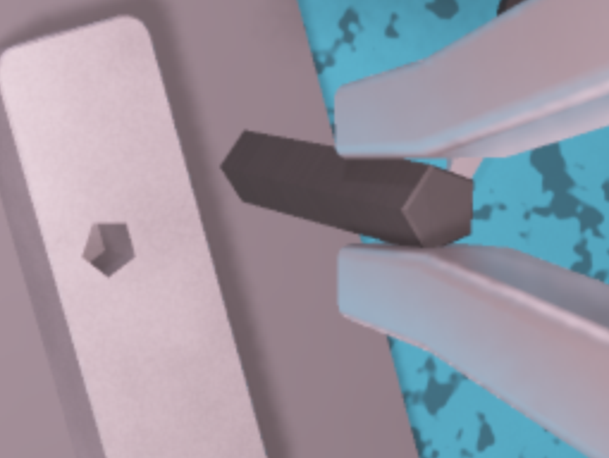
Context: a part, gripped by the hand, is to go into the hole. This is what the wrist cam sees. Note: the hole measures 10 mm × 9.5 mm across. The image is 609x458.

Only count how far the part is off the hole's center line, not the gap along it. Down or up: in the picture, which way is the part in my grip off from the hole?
up

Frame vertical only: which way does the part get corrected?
Toward the bottom

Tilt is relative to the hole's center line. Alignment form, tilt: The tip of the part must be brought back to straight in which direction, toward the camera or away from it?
The tip must be brought back 3° away from the camera.

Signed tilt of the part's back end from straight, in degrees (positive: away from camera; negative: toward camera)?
+3°

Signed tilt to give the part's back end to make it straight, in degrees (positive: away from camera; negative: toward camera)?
-3°

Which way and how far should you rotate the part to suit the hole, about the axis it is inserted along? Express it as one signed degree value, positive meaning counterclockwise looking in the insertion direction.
+16°

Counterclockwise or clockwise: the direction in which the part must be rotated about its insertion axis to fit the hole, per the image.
counterclockwise

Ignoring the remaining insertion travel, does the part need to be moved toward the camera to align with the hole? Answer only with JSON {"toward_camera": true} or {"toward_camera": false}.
{"toward_camera": false}

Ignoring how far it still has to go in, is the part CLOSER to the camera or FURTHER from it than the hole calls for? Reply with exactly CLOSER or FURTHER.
CLOSER

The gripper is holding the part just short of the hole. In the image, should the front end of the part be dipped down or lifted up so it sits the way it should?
down

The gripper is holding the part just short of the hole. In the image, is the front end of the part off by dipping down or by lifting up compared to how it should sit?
up

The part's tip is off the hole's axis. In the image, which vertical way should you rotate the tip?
Down
